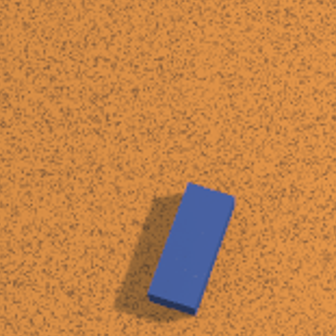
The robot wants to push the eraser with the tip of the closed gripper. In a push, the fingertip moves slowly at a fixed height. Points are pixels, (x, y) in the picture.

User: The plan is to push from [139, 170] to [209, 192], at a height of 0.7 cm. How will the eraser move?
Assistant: It slides, and turns clockwise by about 25° (seen from above).
